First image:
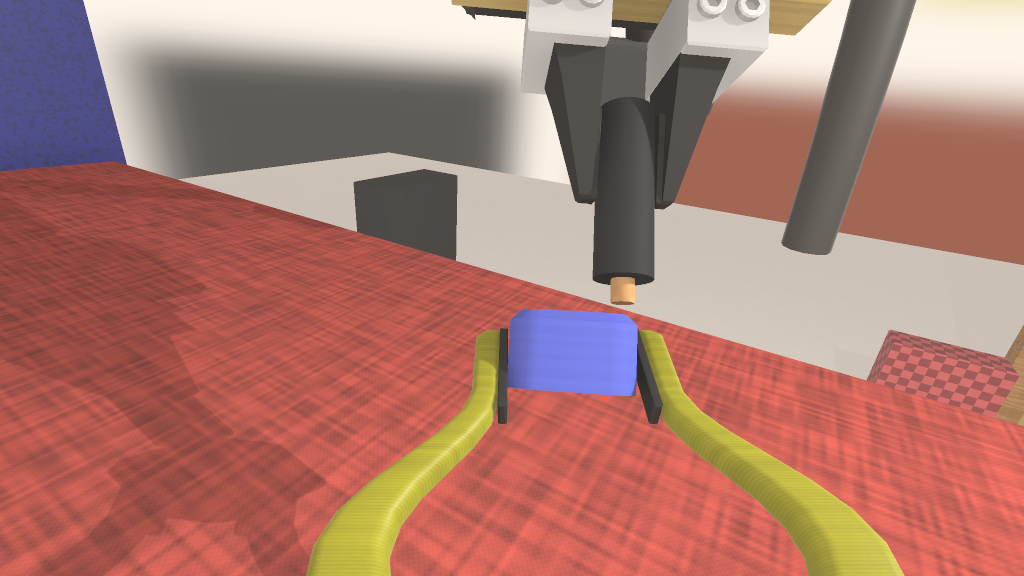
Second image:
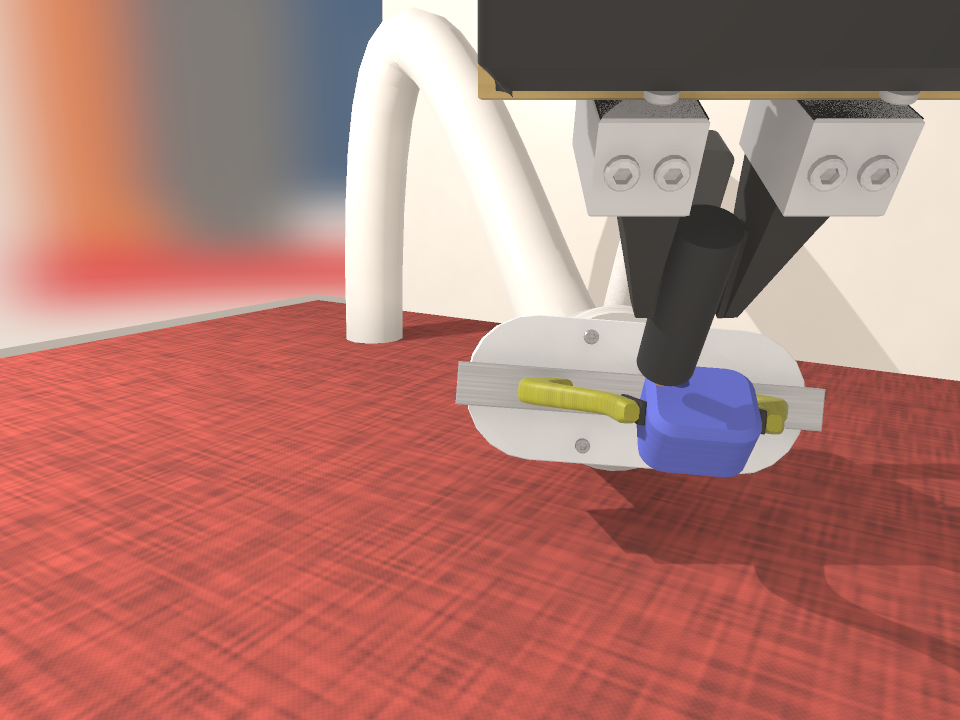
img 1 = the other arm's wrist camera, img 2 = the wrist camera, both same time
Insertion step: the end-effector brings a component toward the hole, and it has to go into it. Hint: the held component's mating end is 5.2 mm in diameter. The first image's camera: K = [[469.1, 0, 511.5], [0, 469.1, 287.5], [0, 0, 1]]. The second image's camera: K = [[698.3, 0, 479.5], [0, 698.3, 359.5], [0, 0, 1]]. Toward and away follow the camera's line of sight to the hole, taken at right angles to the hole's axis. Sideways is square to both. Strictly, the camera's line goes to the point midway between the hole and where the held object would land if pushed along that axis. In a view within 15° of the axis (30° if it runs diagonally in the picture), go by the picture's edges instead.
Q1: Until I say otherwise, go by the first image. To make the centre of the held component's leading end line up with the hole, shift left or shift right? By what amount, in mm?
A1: 4.7 mm left

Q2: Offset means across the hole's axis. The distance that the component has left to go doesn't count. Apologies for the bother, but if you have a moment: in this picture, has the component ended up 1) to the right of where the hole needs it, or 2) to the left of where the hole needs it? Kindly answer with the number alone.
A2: 1

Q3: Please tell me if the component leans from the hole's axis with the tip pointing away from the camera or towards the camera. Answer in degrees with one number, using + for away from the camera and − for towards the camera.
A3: -2

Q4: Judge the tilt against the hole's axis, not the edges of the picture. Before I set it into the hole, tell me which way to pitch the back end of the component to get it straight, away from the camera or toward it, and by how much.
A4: Toward the camera by 2°

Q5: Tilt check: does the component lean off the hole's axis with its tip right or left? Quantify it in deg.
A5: 1 degree right

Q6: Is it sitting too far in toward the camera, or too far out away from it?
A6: Too far out away from it
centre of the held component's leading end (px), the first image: x=622, y=303
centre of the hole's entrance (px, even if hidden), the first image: x=599, y=314
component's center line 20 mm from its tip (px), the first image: x=623, y=216
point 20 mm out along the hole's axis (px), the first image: x=602, y=223
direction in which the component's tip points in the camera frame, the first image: [-0.06, 0.98, -0.20]
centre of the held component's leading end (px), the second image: x=660, y=378
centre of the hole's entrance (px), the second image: x=679, y=378
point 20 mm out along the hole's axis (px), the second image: x=697, y=319
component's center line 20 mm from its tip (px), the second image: x=679, y=320
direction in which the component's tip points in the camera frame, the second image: [0.00, 0.65, 0.76]
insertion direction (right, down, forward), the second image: [0.00, 0.68, 0.73]
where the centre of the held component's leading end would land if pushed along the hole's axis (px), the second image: x=658, y=387
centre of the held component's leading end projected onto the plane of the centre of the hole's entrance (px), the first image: x=622, y=317
